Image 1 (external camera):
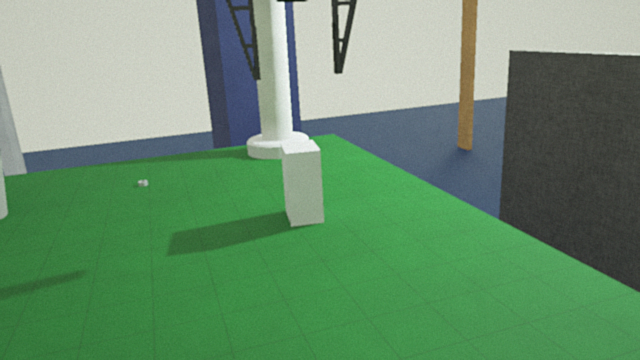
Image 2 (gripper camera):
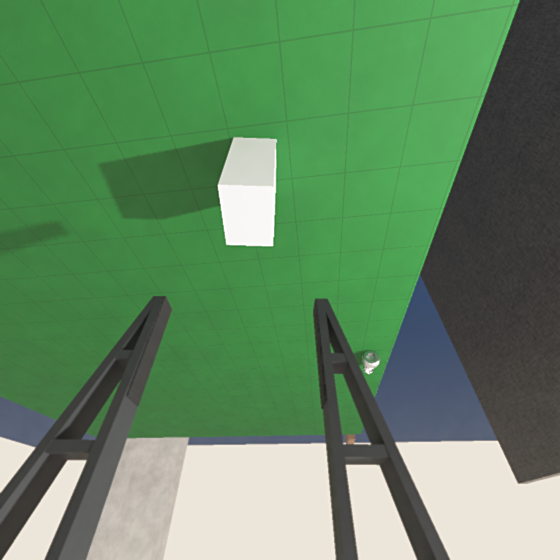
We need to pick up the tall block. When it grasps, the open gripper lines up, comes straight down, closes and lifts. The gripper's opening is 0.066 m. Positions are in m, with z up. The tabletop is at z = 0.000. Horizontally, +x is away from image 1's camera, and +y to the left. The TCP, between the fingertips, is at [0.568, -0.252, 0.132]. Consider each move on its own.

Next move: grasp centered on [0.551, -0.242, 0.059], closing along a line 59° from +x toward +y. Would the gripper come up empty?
Yes.

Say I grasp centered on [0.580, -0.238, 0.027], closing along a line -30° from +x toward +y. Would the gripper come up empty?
Yes.

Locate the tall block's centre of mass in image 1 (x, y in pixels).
[302, 182]

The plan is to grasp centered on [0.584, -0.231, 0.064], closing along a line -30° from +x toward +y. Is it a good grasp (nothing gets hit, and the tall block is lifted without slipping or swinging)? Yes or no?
No

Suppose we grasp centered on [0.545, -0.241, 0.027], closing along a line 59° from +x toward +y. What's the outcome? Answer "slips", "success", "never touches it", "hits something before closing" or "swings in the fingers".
slips

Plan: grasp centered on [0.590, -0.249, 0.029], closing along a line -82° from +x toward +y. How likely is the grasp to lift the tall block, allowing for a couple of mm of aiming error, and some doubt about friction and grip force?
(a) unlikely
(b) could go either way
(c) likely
c
